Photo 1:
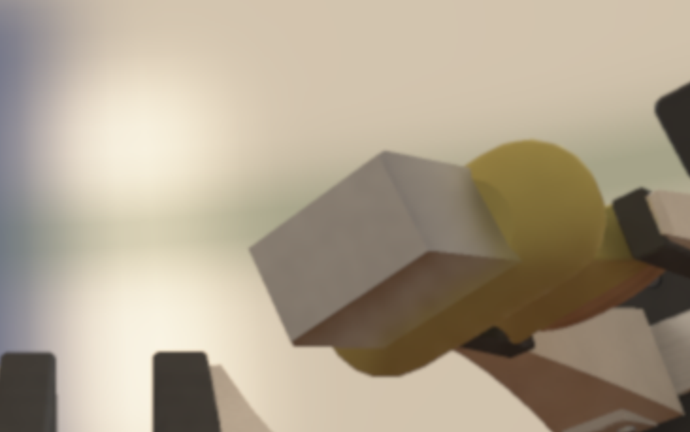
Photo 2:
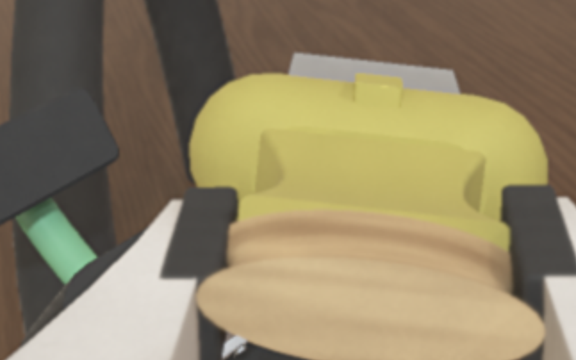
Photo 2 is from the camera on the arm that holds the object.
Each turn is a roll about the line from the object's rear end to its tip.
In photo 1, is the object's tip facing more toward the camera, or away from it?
toward

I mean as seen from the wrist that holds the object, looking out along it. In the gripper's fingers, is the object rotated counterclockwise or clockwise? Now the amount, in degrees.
clockwise, 7°

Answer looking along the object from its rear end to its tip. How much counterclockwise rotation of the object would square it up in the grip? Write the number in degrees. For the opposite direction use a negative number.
7
